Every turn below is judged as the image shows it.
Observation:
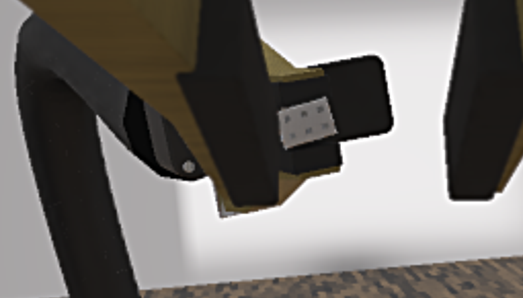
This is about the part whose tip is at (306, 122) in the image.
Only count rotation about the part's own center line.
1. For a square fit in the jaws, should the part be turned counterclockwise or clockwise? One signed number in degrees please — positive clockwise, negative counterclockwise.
7
